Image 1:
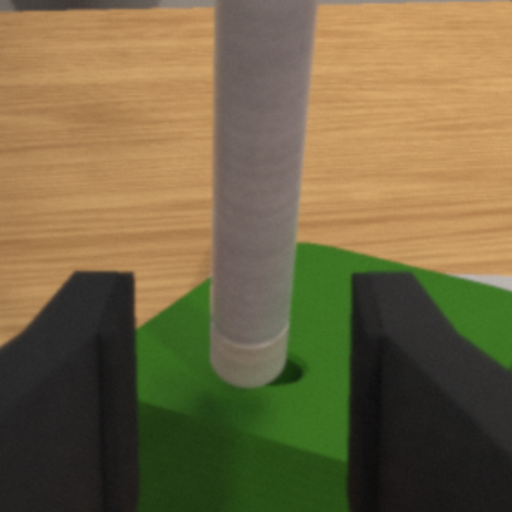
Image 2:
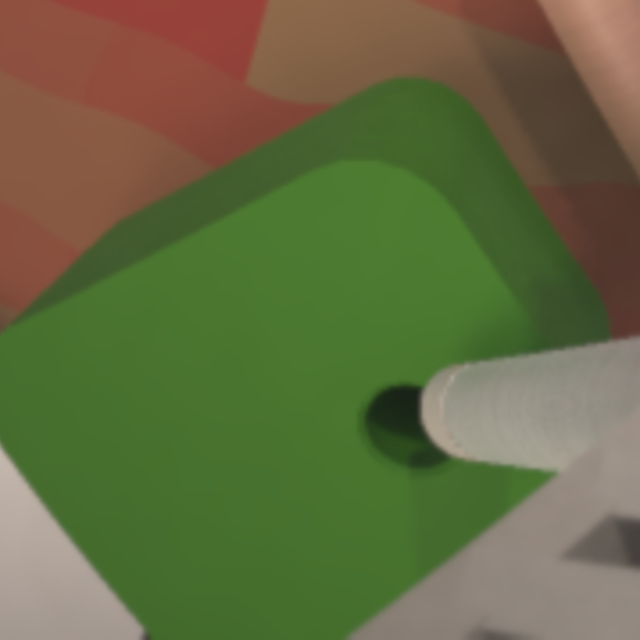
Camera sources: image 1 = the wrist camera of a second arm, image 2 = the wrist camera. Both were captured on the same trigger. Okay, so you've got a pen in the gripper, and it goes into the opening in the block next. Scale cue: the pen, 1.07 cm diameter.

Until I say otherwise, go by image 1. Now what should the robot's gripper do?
Swing the pen's rear end 32 deg away from the viewer, pivoting on its leading end. Move the pen 2.7 mm to the right and 8.3 mm away from the viewer. Then guide it straight in.
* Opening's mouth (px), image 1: [265, 365]
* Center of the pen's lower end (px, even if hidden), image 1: [247, 358]
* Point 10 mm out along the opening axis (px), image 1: [271, 304]
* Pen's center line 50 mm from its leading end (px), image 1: [259, 125]
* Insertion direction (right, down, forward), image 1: [-0.07, 0.89, 0.45]
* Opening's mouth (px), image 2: [412, 430]
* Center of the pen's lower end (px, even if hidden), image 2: [467, 411]
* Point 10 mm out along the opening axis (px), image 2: [403, 471]
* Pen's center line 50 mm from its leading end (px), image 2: [620, 409]
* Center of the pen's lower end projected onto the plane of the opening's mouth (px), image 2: [470, 392]
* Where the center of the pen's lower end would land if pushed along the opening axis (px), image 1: [245, 390]
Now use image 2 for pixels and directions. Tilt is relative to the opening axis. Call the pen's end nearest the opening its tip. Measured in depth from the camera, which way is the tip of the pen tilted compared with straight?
Away from the camera
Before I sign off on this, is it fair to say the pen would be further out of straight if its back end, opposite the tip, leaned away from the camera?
No
